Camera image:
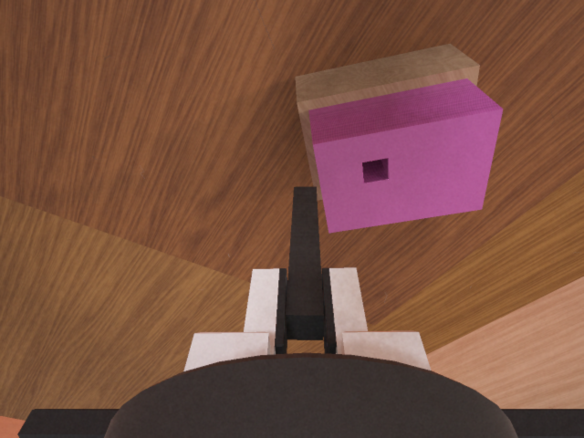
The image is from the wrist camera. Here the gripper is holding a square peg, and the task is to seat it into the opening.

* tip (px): [305, 196]
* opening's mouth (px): [375, 171]
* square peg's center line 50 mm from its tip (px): [305, 261]
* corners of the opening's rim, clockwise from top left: [362, 162], [388, 158], [388, 179], [363, 183]
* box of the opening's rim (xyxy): [362, 158, 388, 183]
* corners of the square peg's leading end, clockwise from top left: [293, 186], [316, 186], [316, 206], [294, 206]
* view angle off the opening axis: 35.7°
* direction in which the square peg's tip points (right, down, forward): [0.03, -0.54, 0.84]
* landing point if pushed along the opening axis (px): [304, 185]
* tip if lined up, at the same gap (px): [379, 181]
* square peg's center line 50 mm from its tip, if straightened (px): [310, 275]
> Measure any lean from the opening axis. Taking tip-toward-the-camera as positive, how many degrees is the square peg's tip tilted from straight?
-8.9 degrees
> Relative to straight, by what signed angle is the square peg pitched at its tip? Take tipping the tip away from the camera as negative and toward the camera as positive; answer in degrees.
-8.9°
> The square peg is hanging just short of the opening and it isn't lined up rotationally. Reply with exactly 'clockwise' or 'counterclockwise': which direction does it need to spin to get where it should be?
counterclockwise
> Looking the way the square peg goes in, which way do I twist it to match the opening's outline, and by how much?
Counterclockwise, 9.5°
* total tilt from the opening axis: 8.9°
